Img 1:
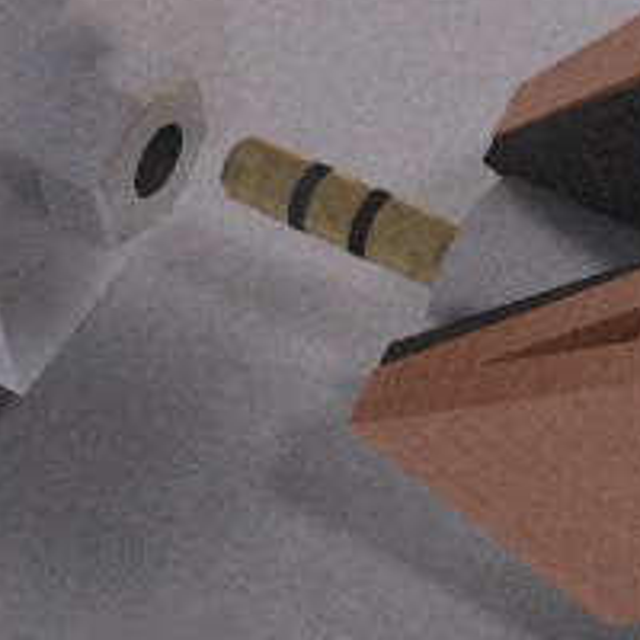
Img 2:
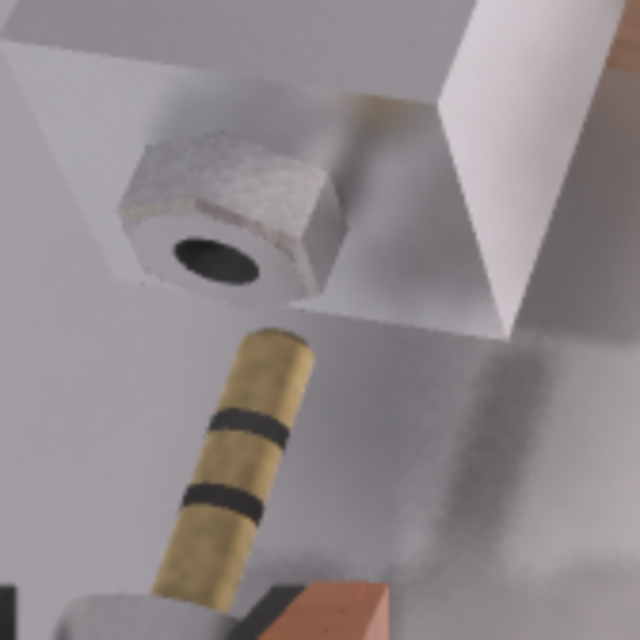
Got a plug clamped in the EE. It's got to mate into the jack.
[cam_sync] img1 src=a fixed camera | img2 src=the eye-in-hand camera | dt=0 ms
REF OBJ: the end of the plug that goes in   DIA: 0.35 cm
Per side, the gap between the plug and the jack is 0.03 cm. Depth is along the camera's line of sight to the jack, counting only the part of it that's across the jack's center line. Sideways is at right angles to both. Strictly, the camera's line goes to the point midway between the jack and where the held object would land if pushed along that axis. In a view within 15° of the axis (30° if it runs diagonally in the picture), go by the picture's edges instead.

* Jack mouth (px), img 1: (158, 160)
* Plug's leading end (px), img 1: (234, 162)
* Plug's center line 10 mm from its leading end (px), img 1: (405, 239)
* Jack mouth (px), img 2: (216, 261)
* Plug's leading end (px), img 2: (280, 340)
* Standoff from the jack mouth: 2.0 mm
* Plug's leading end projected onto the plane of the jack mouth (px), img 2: (296, 302)
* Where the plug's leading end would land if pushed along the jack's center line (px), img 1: (202, 147)

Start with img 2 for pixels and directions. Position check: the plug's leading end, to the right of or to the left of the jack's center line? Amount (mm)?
4.1 mm right

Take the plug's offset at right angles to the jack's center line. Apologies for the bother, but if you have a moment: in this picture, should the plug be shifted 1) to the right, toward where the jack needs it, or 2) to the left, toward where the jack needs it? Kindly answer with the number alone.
2

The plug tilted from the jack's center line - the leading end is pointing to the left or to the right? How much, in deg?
3 degrees left

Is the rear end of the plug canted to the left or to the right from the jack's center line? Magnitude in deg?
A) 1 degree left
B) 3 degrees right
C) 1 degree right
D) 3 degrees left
B

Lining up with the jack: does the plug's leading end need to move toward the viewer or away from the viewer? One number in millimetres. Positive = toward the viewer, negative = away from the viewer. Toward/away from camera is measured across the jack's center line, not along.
1.5

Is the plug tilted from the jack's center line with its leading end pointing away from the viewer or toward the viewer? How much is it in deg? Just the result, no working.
1 degree toward
